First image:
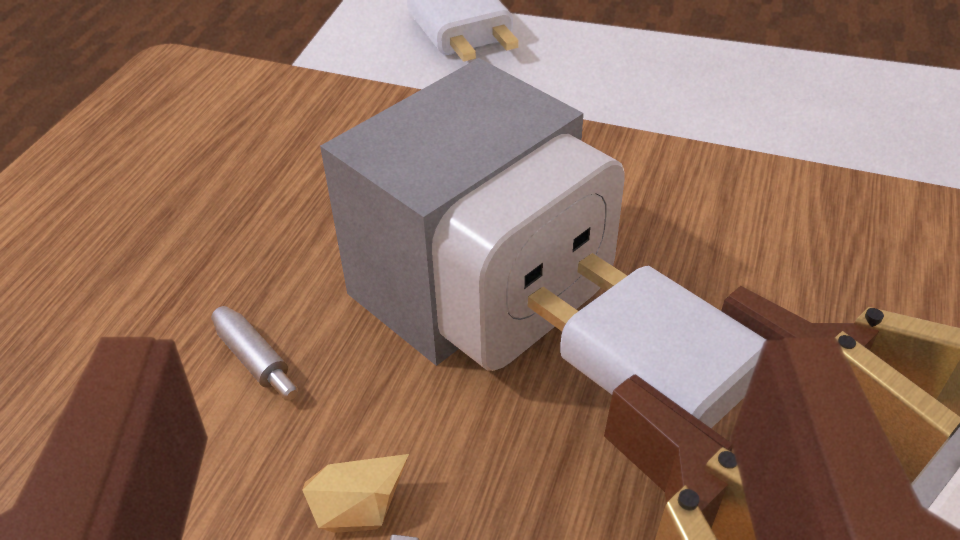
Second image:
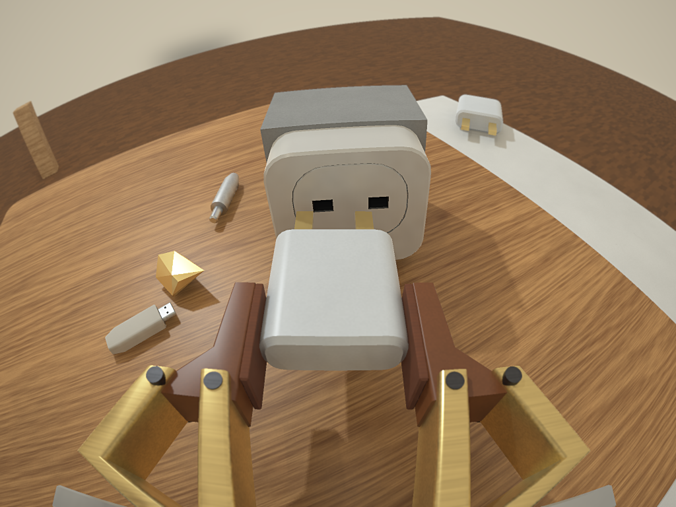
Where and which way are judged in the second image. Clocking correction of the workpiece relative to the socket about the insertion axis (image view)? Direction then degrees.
CCW 4 deg
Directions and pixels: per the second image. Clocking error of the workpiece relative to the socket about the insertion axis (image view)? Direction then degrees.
CW 4 deg
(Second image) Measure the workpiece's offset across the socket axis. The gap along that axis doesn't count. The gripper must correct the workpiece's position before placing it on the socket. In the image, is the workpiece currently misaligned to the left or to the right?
To the left
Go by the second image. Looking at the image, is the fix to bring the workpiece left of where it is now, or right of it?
The fix is to bring it right.
